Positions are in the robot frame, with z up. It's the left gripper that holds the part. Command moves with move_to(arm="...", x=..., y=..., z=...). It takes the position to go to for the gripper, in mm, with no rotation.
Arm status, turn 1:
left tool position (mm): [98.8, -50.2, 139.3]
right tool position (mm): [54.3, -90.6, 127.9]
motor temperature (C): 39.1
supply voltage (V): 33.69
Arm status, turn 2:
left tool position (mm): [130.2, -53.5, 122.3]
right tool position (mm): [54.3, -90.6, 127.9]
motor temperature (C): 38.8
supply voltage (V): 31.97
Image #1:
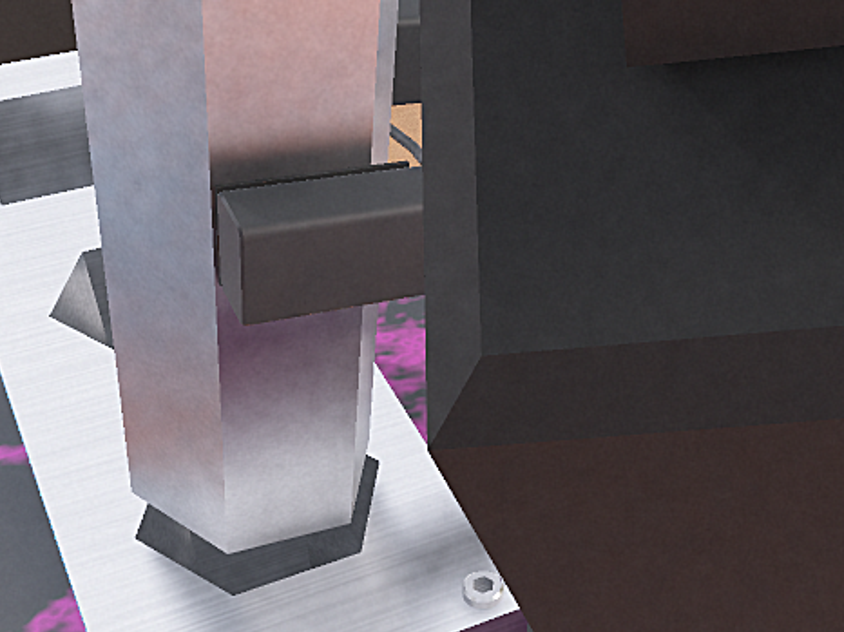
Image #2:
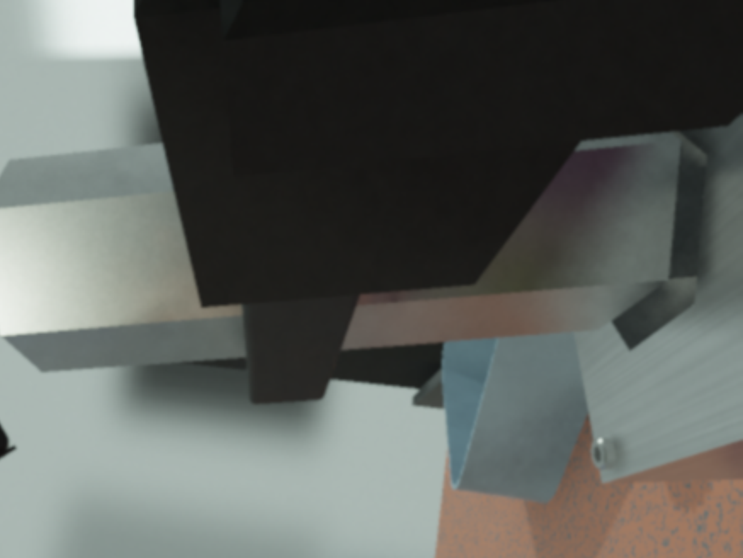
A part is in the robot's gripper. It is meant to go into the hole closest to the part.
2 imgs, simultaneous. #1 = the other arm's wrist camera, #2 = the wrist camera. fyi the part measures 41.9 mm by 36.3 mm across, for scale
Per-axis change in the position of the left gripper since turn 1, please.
[31.4, -3.3, -17.0]

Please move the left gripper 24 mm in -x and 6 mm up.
move_to(arm="left", x=106.2, y=-53.5, z=128.3)

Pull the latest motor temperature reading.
38.8 C
